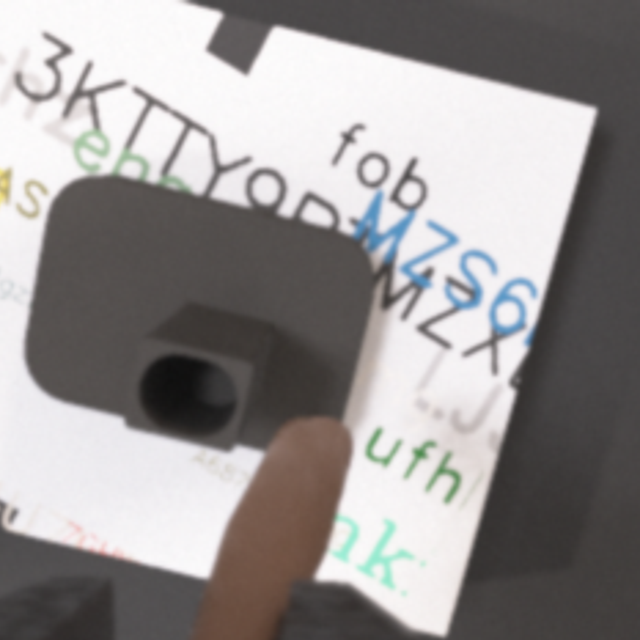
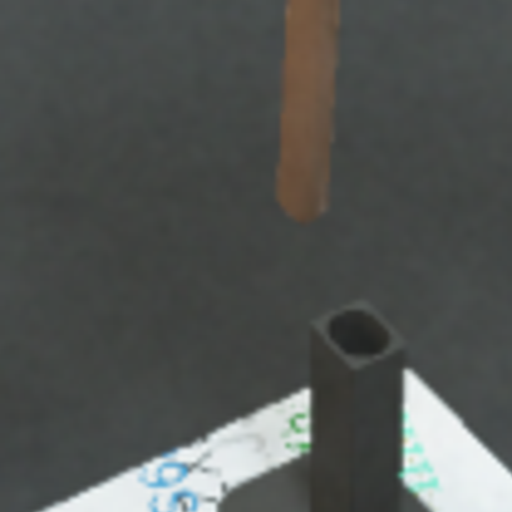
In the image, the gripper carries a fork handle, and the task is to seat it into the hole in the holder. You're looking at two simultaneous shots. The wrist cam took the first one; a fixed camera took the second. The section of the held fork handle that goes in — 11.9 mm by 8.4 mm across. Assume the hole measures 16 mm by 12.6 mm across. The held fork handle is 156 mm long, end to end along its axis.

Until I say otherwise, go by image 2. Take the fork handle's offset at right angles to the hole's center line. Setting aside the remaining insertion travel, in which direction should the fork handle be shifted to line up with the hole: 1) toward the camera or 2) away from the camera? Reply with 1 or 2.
1
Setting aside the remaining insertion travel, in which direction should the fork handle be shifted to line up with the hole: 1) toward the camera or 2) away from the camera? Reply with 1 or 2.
1
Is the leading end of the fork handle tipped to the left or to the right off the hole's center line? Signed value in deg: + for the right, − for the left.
-2
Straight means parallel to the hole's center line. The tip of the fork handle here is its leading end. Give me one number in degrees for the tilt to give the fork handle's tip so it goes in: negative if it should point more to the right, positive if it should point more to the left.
-2°
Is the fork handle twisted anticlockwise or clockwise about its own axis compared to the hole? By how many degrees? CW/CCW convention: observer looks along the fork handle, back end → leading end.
Anticlockwise, 16°
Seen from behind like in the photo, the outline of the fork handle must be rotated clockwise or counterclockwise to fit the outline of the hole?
clockwise
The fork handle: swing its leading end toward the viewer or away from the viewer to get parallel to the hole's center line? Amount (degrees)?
Toward, 1°
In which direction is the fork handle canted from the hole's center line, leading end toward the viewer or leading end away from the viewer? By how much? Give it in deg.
Away, 1°
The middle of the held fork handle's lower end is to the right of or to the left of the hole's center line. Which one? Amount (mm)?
Left, 13.2 mm
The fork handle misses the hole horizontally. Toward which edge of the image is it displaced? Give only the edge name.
left
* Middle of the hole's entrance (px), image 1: [187, 395]
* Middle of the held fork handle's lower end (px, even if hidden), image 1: [315, 442]
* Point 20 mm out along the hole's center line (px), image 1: [172, 415]
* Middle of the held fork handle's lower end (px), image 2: [301, 213]
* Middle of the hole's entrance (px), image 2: [358, 333]
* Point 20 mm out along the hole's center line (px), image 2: [359, 269]
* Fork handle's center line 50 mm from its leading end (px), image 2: [311, 45]
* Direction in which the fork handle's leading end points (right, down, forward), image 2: [0.00, 0.69, 0.73]
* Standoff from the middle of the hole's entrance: 21.3 mm
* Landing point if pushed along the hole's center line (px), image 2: [301, 282]
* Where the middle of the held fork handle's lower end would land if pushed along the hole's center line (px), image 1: [319, 419]
